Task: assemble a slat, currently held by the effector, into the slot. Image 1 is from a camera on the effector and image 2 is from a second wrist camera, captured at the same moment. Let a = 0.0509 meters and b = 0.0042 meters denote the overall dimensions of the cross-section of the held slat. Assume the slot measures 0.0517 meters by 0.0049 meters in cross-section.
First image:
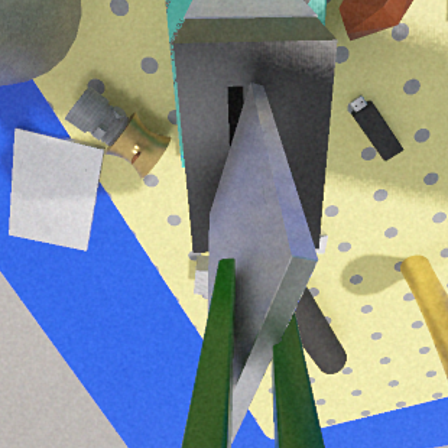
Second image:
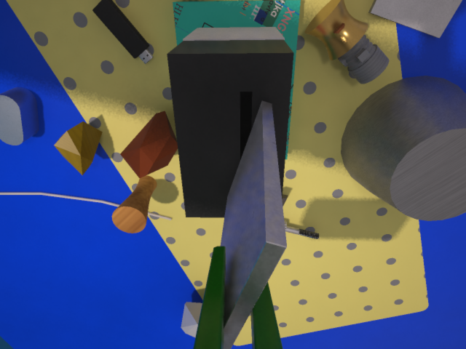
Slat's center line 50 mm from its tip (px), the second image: x=242, y=228
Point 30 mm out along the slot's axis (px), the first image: x=238, y=210
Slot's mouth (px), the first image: x=237, y=159
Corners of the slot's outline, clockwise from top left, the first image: x=227, y=86, x=243, y=86, x=245, y=220, x=232, y=220
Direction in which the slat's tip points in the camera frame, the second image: [0.07, -0.52, 0.85]
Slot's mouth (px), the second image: x=245, y=148

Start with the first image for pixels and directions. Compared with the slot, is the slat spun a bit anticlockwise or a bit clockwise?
clockwise
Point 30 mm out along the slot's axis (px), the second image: x=245, y=184

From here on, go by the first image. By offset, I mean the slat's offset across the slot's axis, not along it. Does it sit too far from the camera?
No.
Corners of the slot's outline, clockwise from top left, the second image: x=240, y=91, x=252, y=91, x=250, y=196, x=240, y=196

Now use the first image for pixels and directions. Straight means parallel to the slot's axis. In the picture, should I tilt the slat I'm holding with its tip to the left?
No
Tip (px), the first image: x=234, y=154
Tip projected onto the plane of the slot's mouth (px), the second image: x=247, y=153
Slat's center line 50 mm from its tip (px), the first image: x=242, y=251
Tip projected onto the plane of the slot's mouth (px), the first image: x=234, y=153

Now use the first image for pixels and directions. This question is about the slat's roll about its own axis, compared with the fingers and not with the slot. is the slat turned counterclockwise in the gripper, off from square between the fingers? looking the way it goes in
no

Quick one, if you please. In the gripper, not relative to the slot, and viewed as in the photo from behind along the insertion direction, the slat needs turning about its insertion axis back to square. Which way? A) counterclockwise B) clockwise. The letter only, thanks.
A

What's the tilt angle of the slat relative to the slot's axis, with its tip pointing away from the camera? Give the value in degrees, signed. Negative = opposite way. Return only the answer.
1.1
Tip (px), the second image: x=247, y=154
